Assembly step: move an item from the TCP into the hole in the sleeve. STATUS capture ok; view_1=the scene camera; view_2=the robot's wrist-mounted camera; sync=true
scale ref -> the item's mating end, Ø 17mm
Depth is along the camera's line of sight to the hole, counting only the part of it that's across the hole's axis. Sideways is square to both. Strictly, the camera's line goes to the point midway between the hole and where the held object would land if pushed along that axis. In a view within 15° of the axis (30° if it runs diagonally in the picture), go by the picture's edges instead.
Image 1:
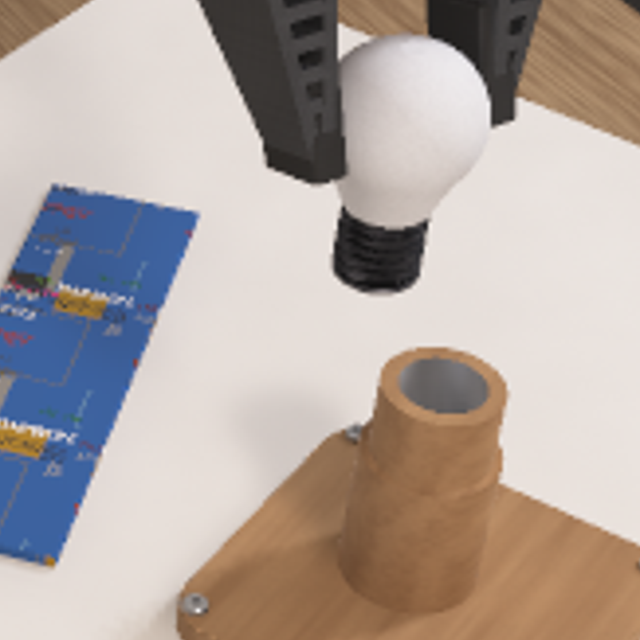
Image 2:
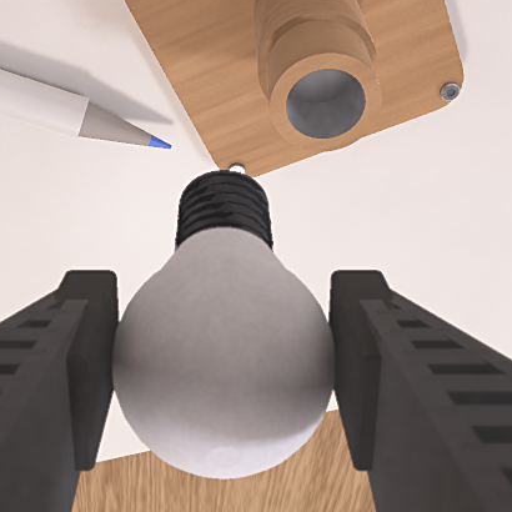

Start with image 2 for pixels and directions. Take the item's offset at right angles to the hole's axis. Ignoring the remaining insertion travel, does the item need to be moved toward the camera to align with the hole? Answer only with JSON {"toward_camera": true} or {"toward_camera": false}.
{"toward_camera": false}
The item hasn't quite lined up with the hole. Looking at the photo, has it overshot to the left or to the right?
It has overshot to the left.
